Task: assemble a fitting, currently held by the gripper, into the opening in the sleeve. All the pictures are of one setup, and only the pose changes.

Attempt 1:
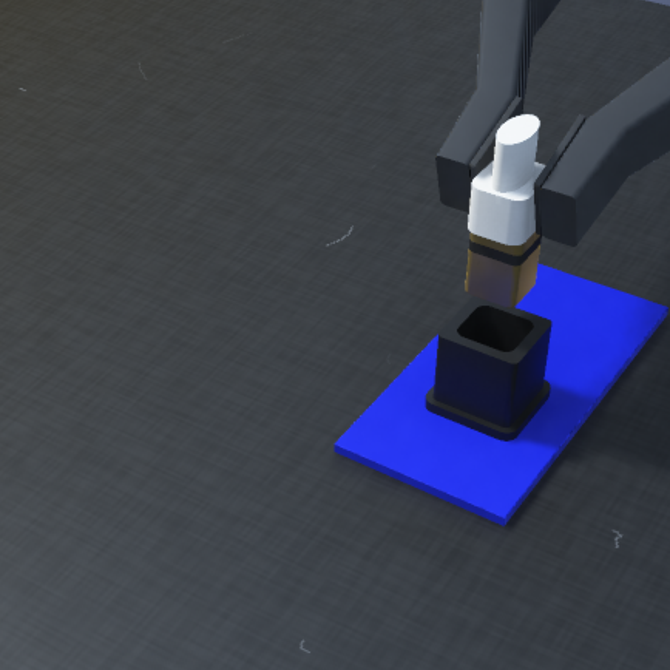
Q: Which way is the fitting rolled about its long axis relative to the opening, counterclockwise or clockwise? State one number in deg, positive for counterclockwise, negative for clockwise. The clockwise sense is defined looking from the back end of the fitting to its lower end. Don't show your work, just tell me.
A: 0.0

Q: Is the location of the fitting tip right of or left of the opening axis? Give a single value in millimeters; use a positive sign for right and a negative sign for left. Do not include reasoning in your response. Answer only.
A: 0
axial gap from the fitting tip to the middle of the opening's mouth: 13 mm

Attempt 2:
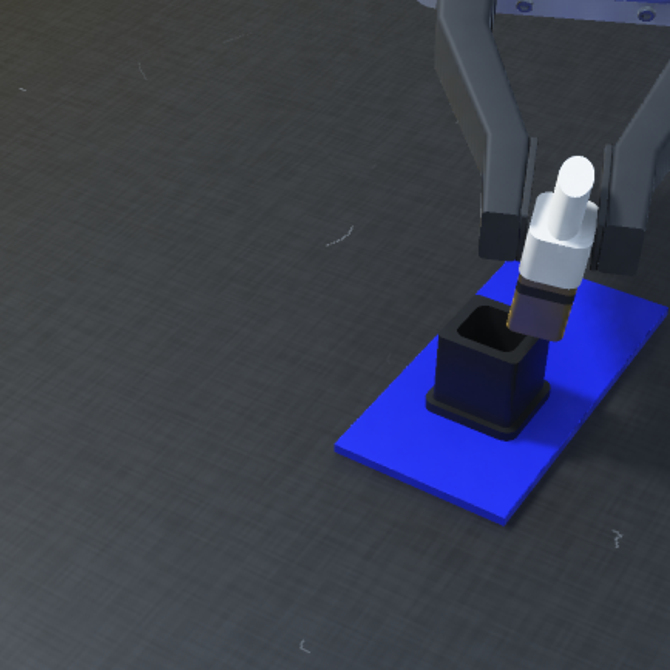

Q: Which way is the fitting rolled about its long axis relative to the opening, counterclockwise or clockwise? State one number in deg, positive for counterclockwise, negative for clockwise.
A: 17.1

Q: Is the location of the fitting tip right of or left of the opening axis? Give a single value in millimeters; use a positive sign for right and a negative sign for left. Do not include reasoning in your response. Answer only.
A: 10
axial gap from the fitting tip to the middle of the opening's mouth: 8 mm

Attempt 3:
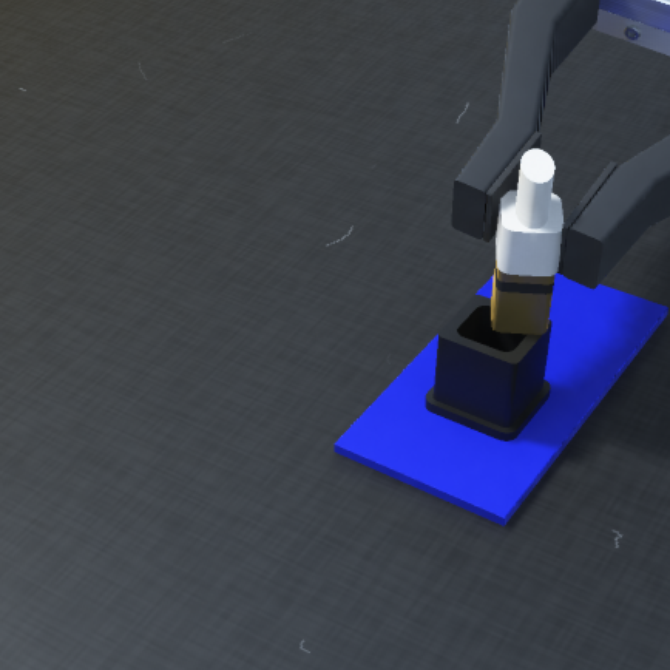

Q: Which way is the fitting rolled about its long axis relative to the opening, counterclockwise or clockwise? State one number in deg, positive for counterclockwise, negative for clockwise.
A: 27.7

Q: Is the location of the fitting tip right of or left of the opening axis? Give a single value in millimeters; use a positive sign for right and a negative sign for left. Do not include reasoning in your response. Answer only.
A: 6
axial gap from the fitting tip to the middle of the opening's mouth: 0 mm

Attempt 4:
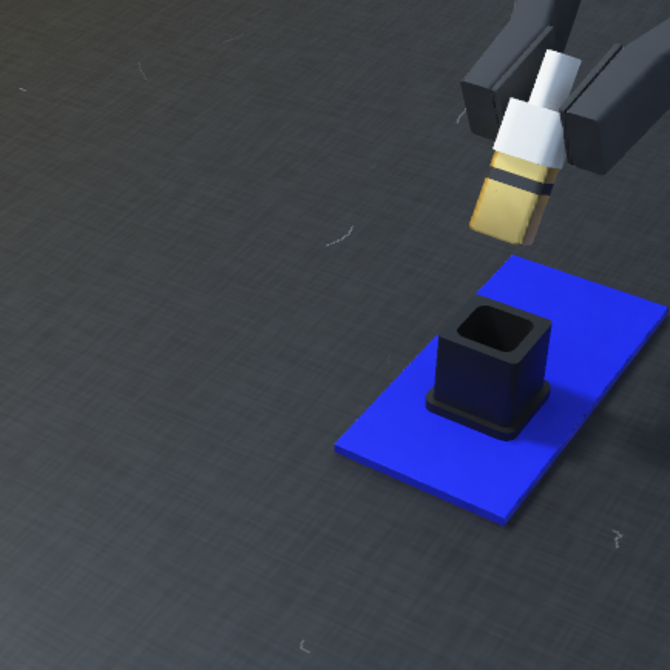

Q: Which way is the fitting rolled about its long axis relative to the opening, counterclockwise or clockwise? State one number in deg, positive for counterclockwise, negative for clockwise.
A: 6.3

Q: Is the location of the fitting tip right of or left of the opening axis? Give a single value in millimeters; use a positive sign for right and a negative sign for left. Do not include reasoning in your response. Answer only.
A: -1
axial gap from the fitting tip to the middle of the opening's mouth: 31 mm

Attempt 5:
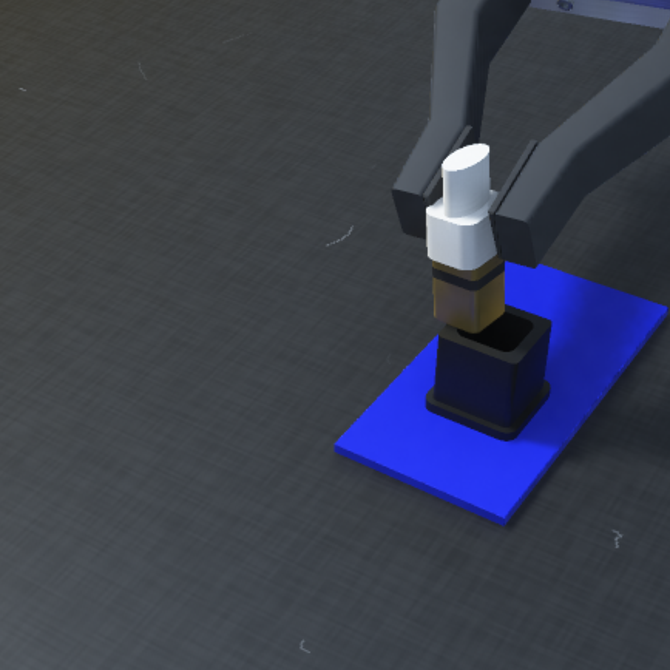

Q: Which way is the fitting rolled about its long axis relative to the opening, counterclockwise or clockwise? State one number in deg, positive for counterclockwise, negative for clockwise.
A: -8.5

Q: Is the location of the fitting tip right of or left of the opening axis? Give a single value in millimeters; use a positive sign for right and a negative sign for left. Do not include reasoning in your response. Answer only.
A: -7
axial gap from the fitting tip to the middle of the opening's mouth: 1 mm

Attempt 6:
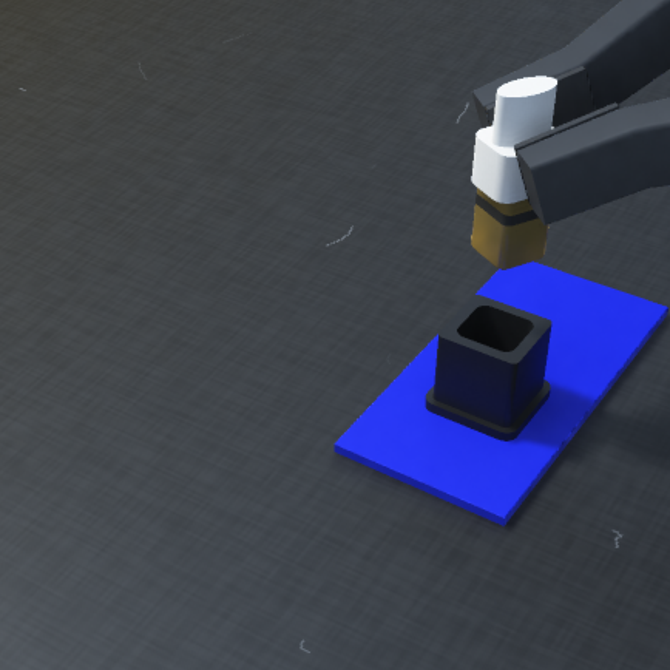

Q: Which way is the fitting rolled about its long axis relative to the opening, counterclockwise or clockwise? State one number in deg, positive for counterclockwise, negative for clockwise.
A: -28.9

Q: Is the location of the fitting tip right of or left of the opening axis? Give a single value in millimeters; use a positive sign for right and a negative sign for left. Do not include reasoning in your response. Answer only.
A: 1
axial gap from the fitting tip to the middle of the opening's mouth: 24 mm

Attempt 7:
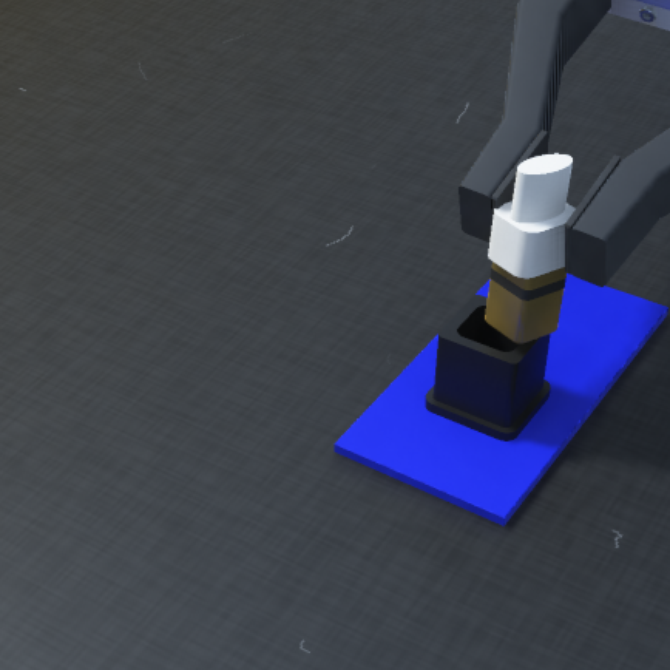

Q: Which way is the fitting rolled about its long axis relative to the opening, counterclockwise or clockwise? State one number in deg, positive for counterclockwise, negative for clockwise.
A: -23.3

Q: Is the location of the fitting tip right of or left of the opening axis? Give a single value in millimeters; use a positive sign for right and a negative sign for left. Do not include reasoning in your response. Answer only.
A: 6
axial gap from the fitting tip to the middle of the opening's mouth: 3 mm
